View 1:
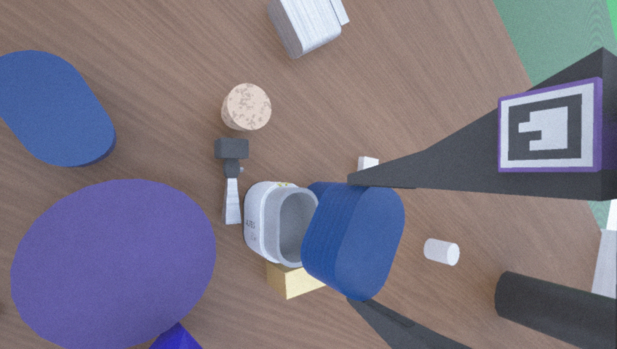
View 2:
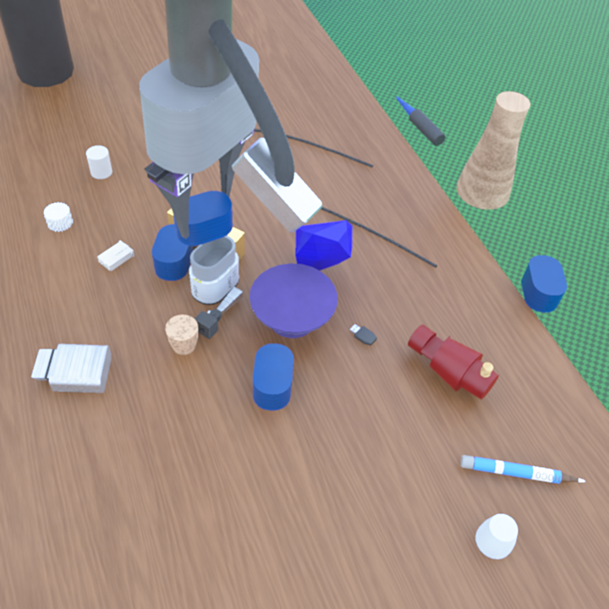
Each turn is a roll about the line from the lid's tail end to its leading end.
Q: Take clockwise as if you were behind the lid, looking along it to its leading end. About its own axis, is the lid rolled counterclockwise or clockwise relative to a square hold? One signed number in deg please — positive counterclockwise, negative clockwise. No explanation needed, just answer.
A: -28
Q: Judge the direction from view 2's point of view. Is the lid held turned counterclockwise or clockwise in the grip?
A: clockwise
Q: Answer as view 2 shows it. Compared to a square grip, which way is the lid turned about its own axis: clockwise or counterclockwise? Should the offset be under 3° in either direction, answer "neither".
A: clockwise
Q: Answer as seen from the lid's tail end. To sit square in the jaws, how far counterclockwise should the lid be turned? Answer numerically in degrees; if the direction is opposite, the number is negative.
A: 28
